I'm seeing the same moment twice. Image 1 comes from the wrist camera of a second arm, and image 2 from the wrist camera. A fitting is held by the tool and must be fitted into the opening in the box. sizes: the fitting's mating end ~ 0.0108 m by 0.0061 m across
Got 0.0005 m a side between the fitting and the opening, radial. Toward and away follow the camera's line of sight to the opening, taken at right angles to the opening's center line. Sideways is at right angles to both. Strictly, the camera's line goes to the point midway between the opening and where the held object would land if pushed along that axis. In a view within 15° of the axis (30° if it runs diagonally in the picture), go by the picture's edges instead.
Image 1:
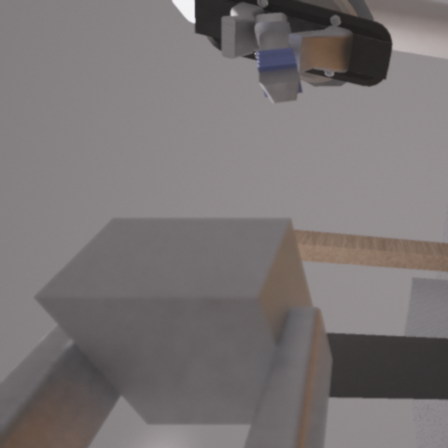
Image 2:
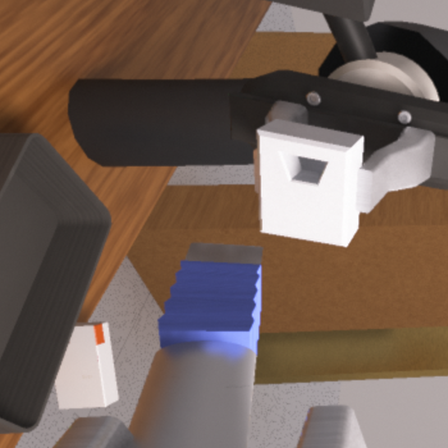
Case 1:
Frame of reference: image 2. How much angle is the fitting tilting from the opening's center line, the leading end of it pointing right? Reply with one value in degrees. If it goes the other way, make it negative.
-17
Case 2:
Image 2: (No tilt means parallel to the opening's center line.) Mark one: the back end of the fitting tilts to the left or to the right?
right
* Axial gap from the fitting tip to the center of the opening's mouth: 6.33 cm
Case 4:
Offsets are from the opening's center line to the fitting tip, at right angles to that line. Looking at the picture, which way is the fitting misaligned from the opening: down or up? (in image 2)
Up
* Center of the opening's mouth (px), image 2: (303, 170)
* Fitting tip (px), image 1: (282, 92)
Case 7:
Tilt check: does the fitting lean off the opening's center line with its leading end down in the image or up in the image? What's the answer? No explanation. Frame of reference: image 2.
Up
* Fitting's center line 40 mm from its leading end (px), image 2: (195, 409)
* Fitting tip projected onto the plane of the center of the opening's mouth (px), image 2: (329, 162)
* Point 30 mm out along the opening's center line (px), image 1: (276, 162)
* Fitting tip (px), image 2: (229, 257)
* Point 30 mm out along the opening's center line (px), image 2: (262, 206)
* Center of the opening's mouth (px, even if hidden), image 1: (222, 256)
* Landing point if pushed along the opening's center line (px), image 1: (170, 239)
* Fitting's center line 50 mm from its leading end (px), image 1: (275, 45)
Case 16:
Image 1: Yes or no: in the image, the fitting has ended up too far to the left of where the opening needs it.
Yes
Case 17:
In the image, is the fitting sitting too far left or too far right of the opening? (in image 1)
Left
